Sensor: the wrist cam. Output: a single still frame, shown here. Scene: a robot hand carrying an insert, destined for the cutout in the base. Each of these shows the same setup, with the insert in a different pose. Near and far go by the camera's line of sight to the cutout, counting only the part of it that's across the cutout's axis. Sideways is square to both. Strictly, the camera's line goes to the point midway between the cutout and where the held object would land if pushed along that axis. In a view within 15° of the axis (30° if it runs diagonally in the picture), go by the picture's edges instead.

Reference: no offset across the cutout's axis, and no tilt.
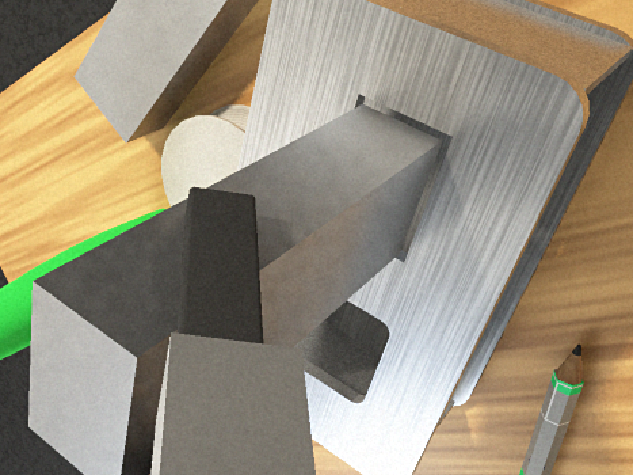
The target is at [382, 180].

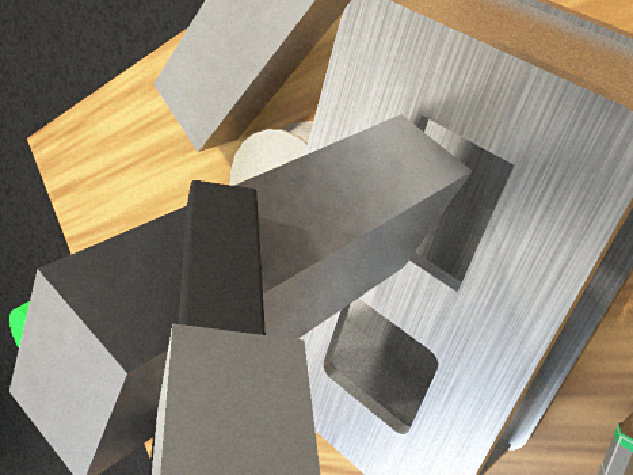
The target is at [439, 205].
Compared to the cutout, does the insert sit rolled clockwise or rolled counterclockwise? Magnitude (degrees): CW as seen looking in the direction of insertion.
12 degrees clockwise
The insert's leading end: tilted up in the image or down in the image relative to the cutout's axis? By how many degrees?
2 degrees up
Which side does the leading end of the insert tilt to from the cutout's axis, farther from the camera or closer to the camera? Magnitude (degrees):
2 degrees farther
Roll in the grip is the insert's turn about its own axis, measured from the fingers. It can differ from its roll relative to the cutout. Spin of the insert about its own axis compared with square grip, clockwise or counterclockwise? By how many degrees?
12 degrees clockwise
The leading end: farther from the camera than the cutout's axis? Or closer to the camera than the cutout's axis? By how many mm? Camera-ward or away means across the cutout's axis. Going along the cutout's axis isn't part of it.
5.8 mm farther
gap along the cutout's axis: 4.0 mm

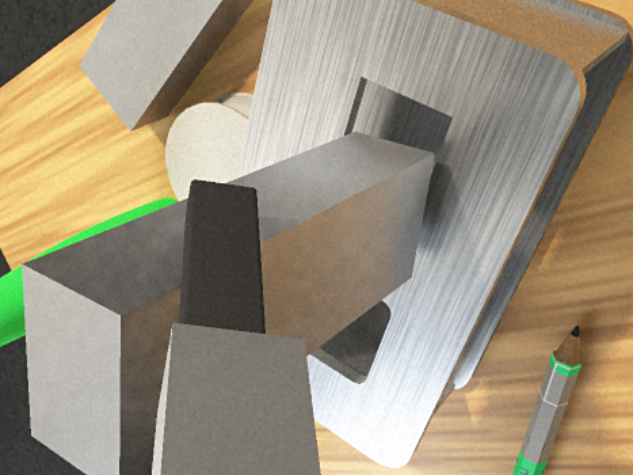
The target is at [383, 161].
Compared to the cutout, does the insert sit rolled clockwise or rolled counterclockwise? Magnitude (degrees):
11 degrees counterclockwise
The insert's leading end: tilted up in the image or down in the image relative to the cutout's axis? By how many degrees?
4 degrees down
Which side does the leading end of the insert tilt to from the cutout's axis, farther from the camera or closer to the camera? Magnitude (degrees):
3 degrees farther
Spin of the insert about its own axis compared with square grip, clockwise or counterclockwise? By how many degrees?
11 degrees counterclockwise
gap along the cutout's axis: 6.4 mm

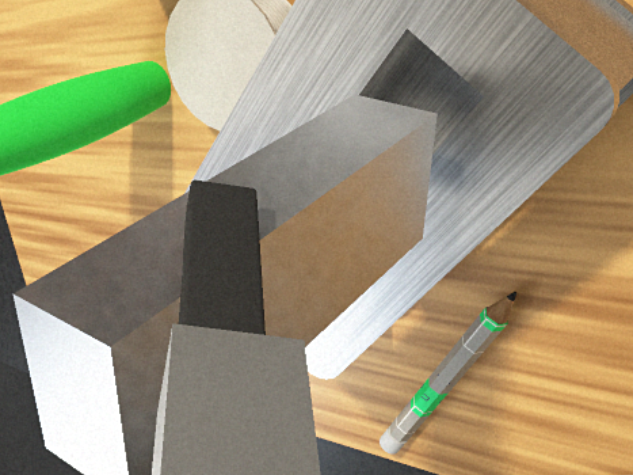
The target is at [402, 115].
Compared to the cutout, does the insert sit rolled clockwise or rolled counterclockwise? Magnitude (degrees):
31 degrees counterclockwise
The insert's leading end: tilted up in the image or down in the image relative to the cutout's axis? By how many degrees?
1 degree up
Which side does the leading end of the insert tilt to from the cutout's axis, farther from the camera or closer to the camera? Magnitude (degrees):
2 degrees closer
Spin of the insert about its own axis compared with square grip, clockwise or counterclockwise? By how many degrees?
12 degrees counterclockwise
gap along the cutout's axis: 17.7 mm

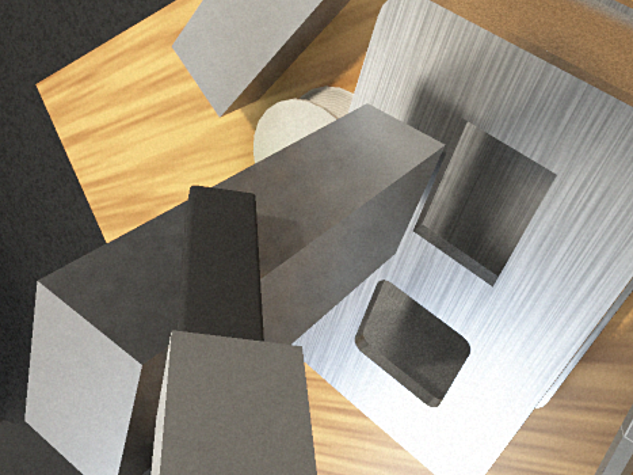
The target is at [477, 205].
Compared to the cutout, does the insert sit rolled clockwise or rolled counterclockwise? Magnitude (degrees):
1 degree counterclockwise
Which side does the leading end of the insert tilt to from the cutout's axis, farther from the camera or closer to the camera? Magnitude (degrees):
9 degrees farther
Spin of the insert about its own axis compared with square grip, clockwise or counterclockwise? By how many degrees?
4 degrees clockwise
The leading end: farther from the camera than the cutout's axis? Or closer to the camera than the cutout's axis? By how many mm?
11.2 mm farther
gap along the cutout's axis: 11.9 mm

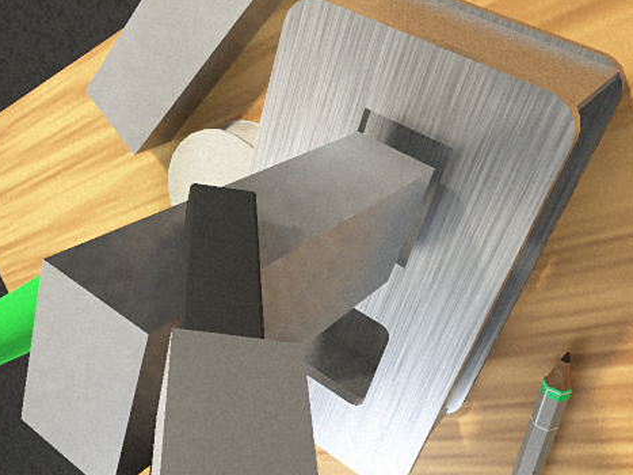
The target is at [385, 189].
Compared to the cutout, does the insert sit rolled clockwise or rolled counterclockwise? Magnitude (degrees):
0 degrees
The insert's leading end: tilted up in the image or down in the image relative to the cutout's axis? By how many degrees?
2 degrees down
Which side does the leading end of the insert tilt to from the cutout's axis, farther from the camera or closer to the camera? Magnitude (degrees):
3 degrees farther
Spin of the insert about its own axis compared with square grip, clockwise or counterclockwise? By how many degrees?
0 degrees
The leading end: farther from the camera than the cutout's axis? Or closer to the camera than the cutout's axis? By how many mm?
0.3 mm closer
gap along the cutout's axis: 10.7 mm

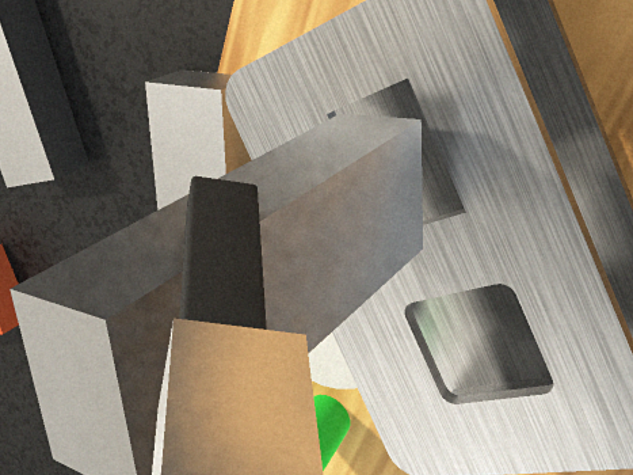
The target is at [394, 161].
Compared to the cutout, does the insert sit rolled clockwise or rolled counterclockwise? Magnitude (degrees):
24 degrees clockwise
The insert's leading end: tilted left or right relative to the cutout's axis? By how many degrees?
3 degrees right
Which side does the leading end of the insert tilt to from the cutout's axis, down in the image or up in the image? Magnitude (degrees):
2 degrees up
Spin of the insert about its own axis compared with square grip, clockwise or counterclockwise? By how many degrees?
20 degrees counterclockwise
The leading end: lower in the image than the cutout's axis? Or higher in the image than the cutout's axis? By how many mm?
1.3 mm lower
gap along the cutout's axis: 12.4 mm

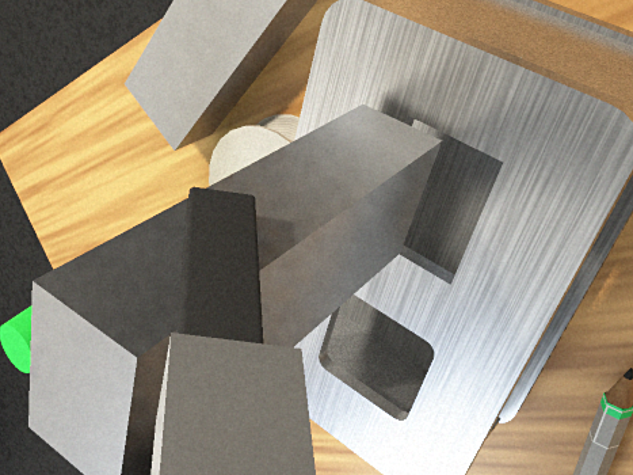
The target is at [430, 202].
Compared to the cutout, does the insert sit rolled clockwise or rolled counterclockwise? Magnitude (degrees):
0 degrees
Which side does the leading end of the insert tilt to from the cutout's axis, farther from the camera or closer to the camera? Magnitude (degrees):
3 degrees farther
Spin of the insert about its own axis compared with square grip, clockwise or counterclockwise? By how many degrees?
0 degrees
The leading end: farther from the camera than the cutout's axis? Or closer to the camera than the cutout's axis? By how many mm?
5.0 mm farther
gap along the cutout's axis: 5.0 mm
